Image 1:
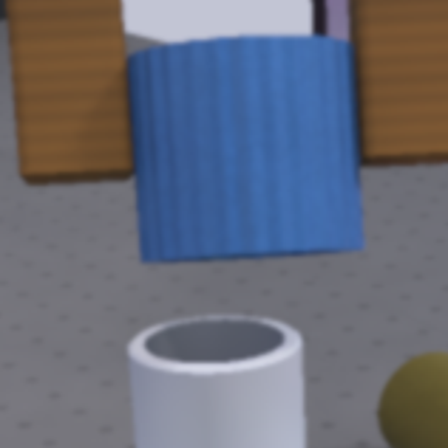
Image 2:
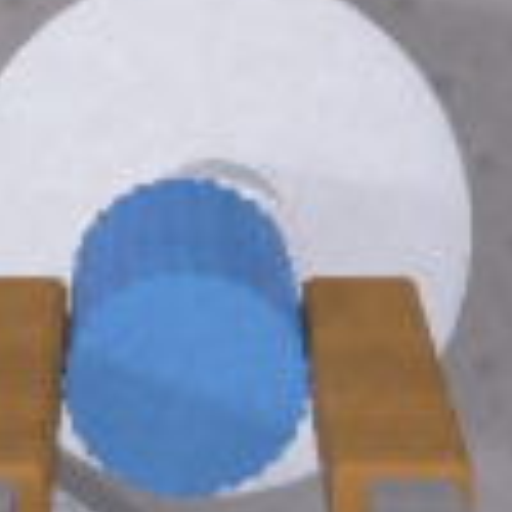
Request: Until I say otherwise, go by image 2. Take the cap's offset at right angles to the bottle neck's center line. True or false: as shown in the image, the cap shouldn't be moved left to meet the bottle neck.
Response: True
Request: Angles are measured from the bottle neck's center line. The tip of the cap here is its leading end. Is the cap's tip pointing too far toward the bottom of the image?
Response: No
